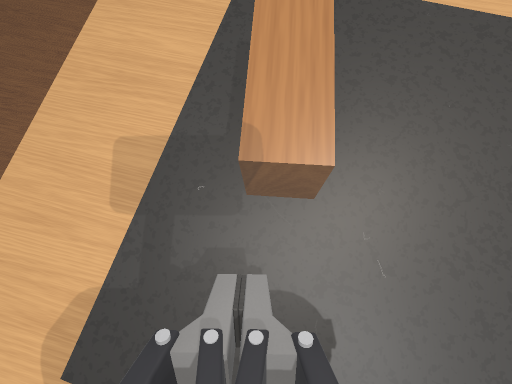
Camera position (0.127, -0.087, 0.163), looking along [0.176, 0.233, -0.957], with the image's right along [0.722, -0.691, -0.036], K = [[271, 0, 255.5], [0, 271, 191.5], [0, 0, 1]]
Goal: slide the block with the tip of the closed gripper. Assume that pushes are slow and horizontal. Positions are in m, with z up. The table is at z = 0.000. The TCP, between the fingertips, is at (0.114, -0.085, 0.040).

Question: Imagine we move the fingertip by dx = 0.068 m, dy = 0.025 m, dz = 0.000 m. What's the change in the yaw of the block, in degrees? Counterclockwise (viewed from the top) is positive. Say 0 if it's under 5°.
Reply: 9

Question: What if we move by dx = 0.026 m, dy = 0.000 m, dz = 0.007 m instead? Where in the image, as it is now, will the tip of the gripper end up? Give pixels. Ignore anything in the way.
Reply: (286, 248)

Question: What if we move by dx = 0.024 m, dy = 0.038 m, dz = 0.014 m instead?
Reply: (221, 184)
